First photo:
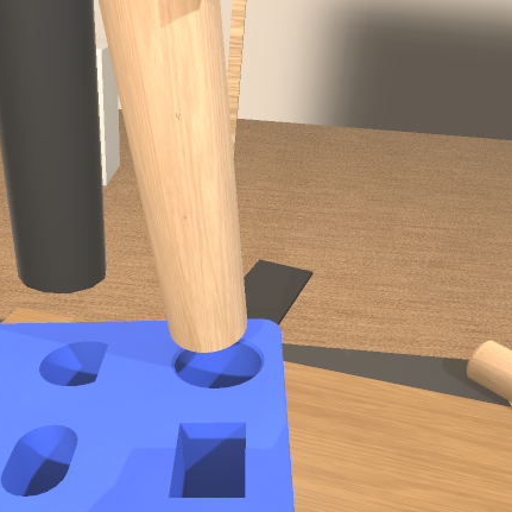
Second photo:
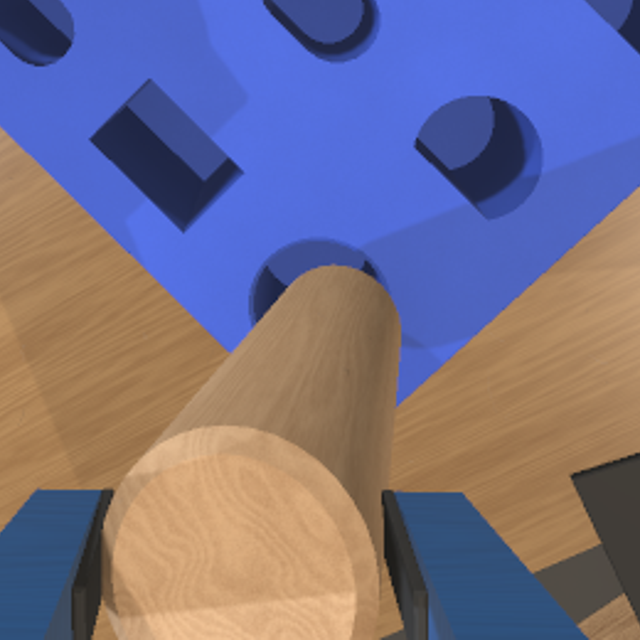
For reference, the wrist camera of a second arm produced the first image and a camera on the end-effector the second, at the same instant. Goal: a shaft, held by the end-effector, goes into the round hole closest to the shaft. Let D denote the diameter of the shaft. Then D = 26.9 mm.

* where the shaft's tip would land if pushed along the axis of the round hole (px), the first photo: (210, 356)
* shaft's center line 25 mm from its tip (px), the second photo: (327, 353)
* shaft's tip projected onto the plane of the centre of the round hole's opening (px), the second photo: (335, 306)
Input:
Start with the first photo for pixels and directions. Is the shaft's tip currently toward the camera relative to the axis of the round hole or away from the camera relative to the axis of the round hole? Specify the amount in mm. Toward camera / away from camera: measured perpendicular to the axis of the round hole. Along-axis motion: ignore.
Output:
away, 2.6 mm
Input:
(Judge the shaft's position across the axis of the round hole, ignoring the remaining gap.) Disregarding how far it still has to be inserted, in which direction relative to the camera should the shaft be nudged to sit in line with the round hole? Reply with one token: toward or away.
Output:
toward
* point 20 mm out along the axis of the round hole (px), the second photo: (322, 343)
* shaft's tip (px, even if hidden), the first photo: (208, 328)
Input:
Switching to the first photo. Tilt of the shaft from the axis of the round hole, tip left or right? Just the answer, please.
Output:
right
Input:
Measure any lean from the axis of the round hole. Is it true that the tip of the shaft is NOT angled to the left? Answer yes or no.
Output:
yes
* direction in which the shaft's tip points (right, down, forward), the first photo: [0.10, 0.68, 0.73]
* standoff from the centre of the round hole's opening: 11.8 mm
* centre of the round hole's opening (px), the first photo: (217, 360)
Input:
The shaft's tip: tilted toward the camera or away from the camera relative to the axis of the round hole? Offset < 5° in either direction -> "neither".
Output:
away
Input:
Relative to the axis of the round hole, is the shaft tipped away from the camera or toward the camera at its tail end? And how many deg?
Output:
toward, 12.8°
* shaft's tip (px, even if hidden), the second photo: (338, 327)
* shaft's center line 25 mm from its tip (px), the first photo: (200, 271)
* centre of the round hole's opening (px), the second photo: (319, 307)
